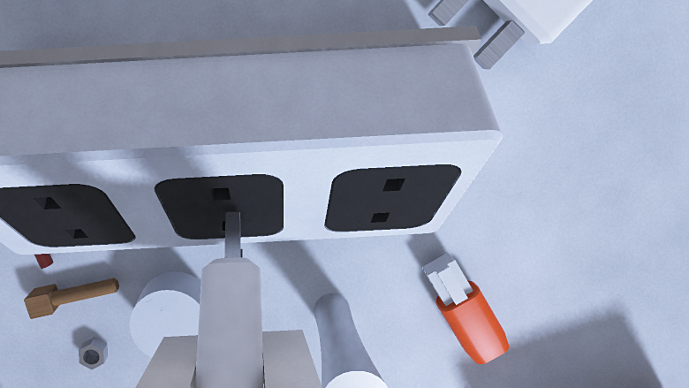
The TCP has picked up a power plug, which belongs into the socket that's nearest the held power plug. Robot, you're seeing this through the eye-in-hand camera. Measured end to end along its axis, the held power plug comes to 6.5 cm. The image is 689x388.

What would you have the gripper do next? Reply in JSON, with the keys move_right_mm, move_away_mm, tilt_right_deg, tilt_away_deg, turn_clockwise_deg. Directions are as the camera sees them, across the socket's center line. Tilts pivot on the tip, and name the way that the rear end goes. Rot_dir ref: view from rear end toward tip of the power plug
{"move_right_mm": -3.0, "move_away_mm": -10.2, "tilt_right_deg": 1, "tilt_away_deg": 8, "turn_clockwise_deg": -2}
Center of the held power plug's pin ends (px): x=235, y=235
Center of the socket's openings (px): x=224, y=211
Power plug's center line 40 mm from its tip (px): x=233, y=379
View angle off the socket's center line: 66°
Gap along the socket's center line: 3 mm
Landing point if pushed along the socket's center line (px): x=235, y=224
